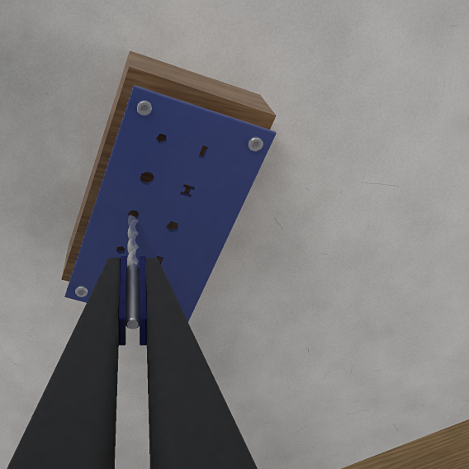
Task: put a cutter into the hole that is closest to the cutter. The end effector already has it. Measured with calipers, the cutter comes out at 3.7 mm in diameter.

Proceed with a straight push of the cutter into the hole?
Yes. It's lined up and straight, so slide it straight in.
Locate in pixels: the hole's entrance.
[133, 215]
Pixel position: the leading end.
[133, 218]
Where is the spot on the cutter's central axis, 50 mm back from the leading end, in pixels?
[132, 299]
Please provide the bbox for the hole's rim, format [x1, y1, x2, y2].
[128, 210, 138, 220]
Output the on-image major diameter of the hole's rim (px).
11 px
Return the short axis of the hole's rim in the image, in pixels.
10 px
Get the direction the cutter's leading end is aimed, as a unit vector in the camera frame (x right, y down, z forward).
[0.00, -0.47, 0.88]
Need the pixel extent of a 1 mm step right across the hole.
2.8
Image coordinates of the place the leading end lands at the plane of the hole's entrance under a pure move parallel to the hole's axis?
[133, 215]
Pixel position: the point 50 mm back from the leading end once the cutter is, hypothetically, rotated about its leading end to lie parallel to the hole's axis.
[132, 299]
